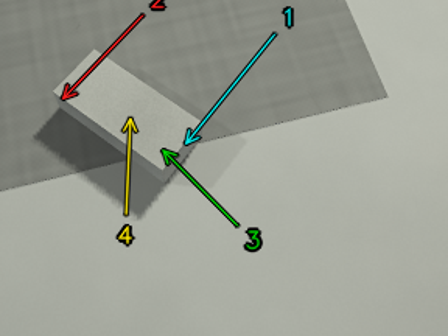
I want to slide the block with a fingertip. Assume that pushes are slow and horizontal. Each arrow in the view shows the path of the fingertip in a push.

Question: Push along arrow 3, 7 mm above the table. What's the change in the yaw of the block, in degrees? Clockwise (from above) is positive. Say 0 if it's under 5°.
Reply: 0
